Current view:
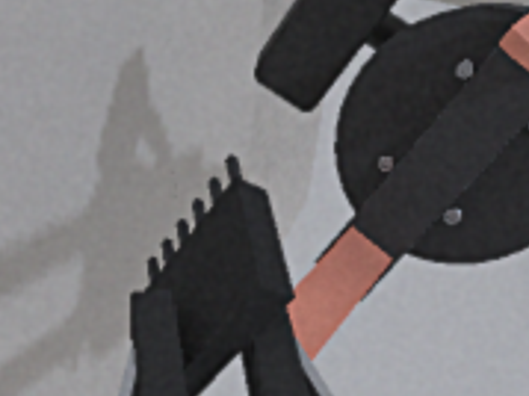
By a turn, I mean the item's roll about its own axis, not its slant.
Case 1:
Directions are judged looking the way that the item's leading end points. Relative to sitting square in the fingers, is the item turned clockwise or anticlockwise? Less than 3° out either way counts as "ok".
Clockwise
